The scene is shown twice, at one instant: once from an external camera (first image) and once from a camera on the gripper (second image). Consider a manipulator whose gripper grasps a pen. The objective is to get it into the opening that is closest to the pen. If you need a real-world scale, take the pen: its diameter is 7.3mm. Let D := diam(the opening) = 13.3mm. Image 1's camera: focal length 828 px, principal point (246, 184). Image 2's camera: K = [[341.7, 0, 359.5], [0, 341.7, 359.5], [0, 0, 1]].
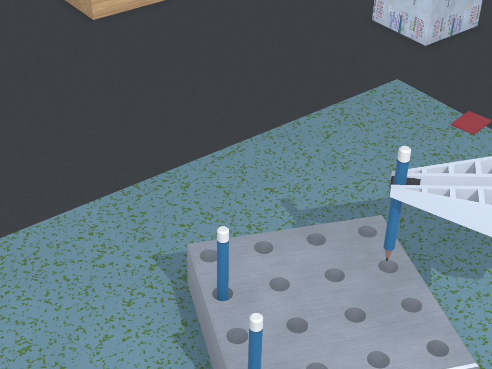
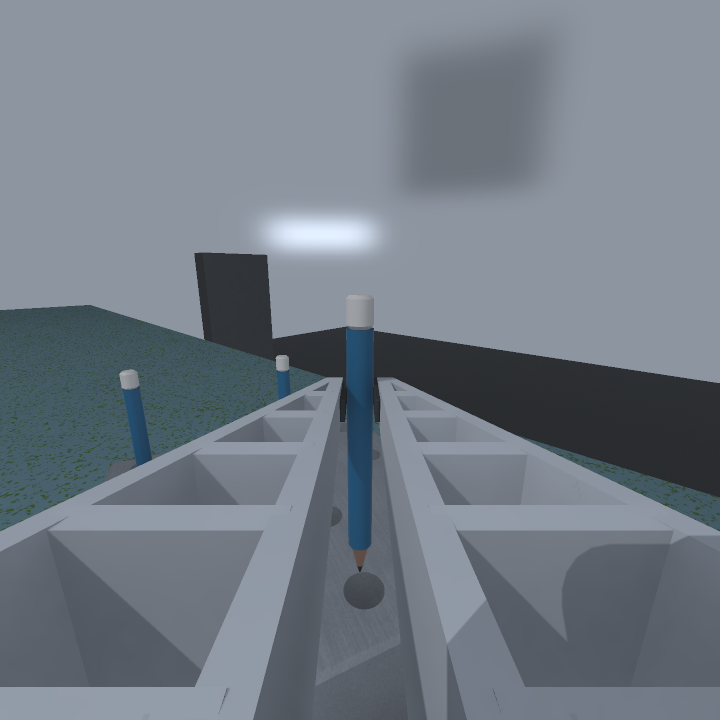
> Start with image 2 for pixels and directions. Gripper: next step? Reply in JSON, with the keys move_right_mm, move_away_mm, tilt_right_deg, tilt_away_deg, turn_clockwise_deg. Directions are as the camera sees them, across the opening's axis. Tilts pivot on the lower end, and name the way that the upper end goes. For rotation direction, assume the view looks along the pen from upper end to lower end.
{"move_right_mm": 1.3, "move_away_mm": -1.5, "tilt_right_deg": 0, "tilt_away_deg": 0, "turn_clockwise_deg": 0}
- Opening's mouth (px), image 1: (388, 266)
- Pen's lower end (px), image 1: (386, 260)
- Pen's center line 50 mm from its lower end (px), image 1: (396, 199)
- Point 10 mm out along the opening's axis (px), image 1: (390, 254)
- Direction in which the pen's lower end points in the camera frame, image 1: [-0.02, 0.81, 0.58]
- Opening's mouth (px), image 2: (364, 589)
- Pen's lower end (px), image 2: (359, 570)
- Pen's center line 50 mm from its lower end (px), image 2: (359, 429)
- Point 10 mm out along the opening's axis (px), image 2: (364, 564)
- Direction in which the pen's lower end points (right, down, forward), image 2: [0.00, 0.97, 0.26]
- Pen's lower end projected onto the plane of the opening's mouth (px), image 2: (359, 585)
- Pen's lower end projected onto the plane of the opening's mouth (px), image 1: (385, 267)
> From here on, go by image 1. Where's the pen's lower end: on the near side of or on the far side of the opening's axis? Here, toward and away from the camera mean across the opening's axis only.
Near side
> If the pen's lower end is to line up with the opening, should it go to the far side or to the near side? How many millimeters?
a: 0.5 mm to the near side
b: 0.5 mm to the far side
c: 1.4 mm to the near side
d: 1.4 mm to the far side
d
